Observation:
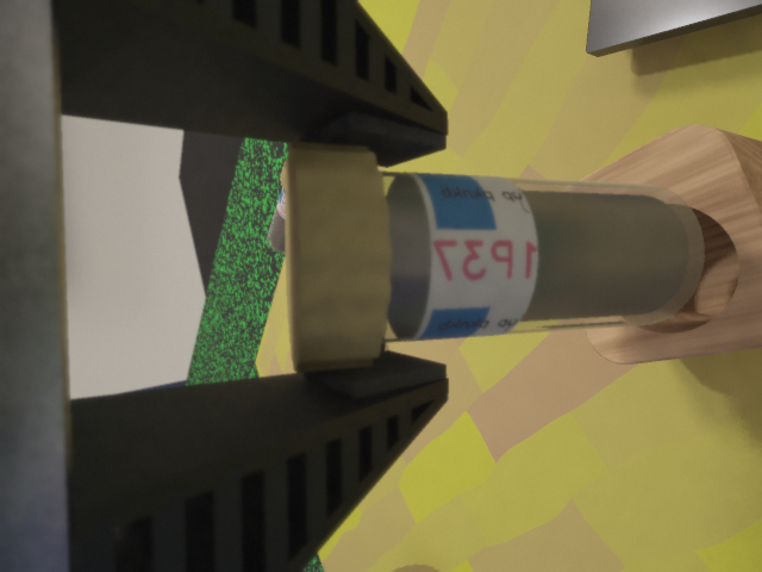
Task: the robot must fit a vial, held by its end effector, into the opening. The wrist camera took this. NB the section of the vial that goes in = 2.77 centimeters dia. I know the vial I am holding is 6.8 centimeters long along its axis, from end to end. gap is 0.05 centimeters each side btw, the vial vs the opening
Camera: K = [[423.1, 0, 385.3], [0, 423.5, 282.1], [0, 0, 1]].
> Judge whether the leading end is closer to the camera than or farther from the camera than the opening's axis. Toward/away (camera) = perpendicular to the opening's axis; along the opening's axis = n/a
closer
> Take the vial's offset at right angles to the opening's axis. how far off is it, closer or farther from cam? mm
closer, 2.6 mm
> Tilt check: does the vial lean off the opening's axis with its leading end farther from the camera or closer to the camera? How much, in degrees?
17° closer
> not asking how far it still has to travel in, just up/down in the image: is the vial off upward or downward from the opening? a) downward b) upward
b
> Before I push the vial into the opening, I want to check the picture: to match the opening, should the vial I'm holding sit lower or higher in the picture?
lower
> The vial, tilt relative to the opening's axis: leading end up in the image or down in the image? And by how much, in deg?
5° down
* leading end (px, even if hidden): x=639, y=255
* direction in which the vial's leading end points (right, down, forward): [0.96, -0.03, 0.28]
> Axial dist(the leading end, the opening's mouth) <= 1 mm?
no
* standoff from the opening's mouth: 13.4 mm
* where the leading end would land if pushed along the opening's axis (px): x=669, y=252
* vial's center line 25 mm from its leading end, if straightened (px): x=565, y=263
